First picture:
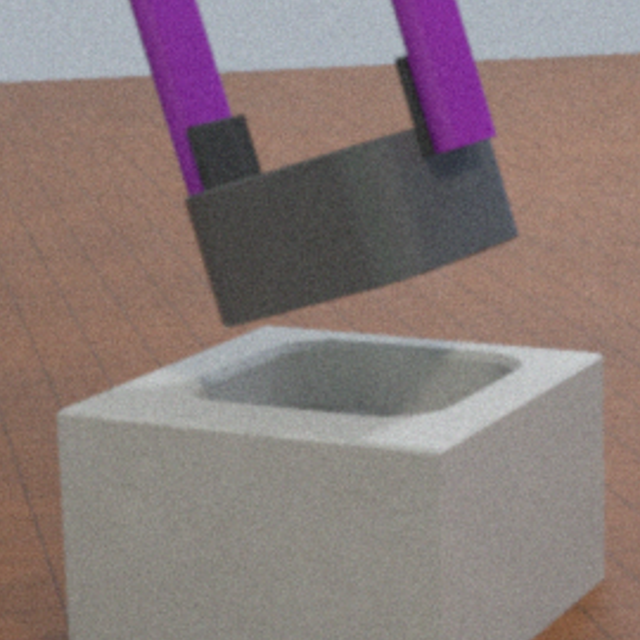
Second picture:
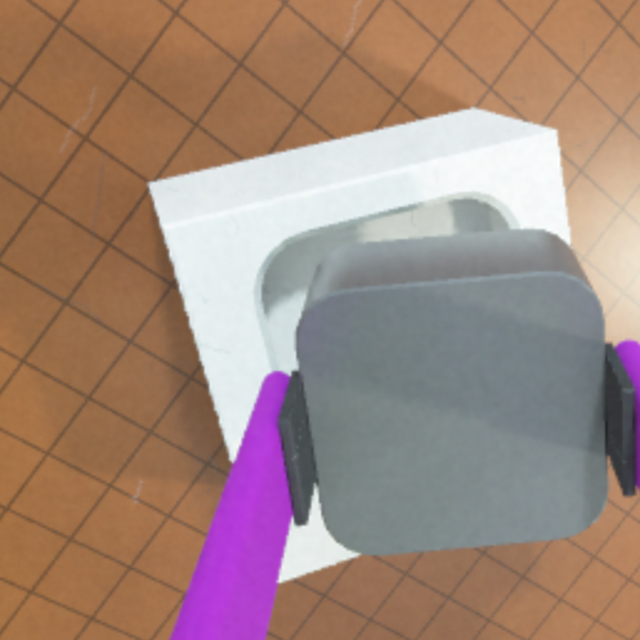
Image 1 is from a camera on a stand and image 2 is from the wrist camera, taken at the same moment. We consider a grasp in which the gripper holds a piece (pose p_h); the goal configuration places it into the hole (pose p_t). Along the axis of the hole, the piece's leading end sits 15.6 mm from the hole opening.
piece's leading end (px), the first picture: x=373, y=282
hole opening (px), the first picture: x=355, y=375
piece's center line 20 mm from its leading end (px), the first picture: x=337, y=165
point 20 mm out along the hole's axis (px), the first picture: x=352, y=256
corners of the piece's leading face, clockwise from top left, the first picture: x=208, y=333, x=340, y=284, x=532, y=232, x=410, y=279
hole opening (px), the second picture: x=408, y=344
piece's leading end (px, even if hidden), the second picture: x=452, y=360
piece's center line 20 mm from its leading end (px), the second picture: x=457, y=416
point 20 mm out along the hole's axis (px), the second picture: x=446, y=384
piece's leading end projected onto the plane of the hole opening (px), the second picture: x=422, y=331
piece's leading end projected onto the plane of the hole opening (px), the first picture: x=375, y=374
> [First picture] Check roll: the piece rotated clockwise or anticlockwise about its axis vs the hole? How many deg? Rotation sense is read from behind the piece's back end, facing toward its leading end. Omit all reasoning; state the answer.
clockwise, 5 deg
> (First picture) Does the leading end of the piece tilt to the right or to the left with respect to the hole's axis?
right
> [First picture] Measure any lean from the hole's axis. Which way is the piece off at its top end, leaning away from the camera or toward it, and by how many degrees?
Away from the camera, 8°
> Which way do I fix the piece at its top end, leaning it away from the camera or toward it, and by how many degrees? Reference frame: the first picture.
Toward the camera, 8°
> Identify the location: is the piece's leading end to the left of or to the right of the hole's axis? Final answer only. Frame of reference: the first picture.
right
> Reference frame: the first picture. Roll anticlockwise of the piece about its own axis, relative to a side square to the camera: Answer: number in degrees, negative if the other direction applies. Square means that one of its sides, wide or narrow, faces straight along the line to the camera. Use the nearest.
-34
